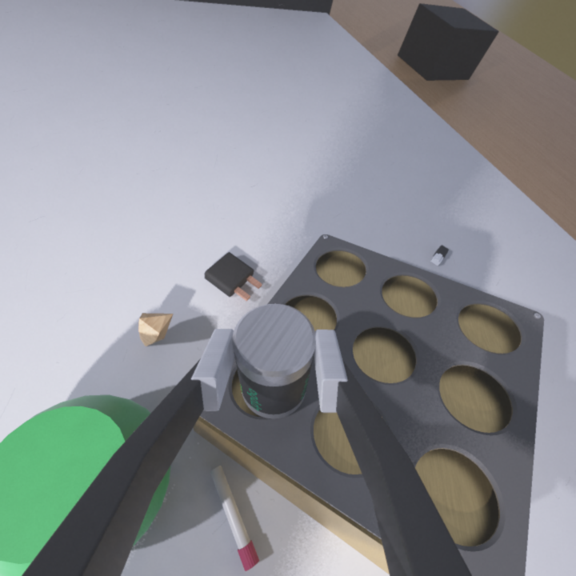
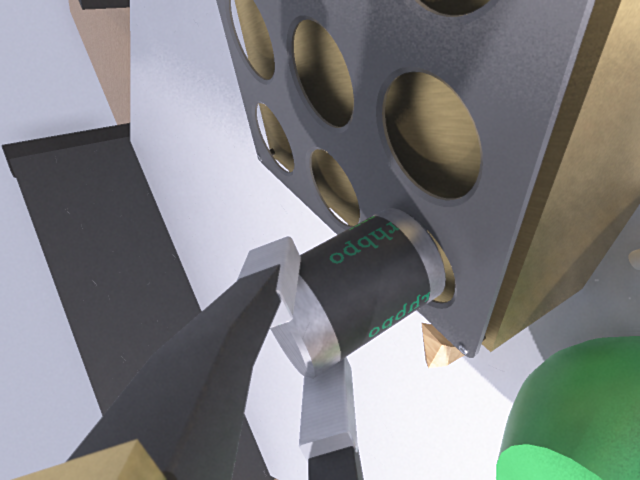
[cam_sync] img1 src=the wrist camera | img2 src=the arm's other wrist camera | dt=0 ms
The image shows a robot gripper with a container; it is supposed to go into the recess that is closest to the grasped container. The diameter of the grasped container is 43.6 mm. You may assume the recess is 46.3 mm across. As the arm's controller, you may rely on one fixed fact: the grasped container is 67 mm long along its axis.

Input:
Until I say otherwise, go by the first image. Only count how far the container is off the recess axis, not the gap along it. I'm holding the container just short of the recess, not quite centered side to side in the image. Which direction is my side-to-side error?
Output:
Rightward.
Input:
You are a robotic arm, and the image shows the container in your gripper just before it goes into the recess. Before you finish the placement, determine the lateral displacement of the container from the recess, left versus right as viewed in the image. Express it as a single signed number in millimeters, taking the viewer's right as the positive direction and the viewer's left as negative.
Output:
+5.8 mm
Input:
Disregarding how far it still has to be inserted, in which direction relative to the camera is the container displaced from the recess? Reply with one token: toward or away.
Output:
toward
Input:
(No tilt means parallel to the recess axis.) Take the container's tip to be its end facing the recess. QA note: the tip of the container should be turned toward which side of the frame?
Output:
Right
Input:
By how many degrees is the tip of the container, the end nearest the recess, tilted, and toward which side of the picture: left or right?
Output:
2° to the left
